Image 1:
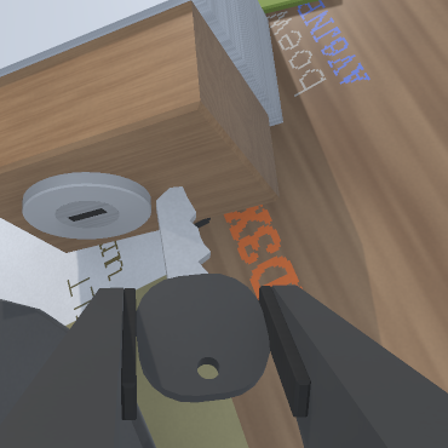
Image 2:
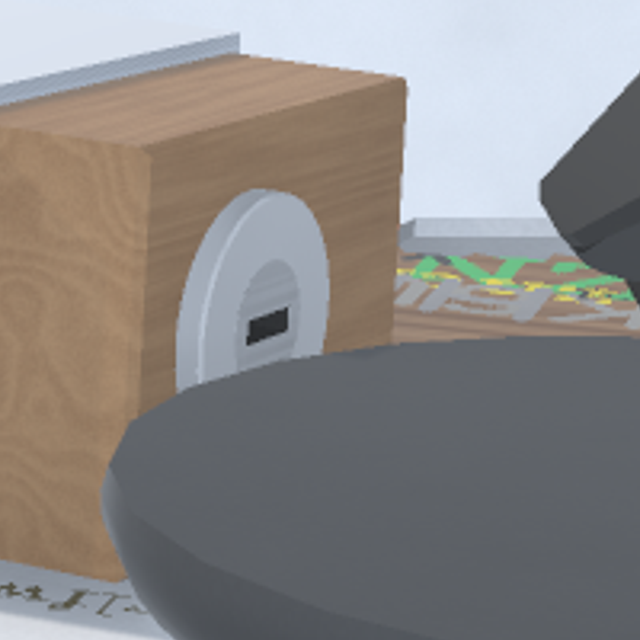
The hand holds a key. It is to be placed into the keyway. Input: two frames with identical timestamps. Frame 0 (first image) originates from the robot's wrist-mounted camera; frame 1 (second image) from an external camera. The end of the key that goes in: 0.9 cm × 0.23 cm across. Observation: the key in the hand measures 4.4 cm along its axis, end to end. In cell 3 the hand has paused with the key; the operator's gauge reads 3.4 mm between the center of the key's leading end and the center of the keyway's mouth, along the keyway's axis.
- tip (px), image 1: (175, 190)
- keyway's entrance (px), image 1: (87, 214)
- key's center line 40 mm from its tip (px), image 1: (208, 373)
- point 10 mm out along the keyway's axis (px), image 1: (87, 254)
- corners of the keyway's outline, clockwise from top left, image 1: (66, 217), (101, 207), (108, 212), (73, 221)
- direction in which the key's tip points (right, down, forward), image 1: [-0.11, -0.82, 0.57]
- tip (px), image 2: (401, 239)
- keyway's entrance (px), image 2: (267, 326)
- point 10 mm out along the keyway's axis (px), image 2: (347, 339)
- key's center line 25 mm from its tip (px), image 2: (608, 239)
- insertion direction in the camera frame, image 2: [-0.91, -0.12, 0.40]
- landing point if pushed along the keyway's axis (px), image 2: (376, 235)
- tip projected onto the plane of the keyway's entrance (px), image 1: (174, 176)

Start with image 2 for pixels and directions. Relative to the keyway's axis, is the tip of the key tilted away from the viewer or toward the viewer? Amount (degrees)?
toward, 6.7°

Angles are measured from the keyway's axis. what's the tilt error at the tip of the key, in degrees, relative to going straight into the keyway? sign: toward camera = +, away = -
+6.7°

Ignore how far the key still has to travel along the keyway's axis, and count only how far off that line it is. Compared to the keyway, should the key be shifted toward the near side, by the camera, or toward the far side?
Toward the near side, 24 mm.

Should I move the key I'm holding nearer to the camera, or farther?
I should move it nearer.

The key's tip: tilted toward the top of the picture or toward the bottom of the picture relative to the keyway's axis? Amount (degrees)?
down, 8.7°

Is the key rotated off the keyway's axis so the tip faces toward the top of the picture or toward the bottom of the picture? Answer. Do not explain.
down

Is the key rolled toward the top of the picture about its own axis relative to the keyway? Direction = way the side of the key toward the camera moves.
yes

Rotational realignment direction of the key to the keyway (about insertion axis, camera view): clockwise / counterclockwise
counterclockwise

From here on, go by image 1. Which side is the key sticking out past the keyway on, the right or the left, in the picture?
right

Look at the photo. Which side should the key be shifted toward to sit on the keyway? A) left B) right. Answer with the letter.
A

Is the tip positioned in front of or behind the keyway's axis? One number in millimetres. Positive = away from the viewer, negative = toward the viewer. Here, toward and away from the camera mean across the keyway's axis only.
-18
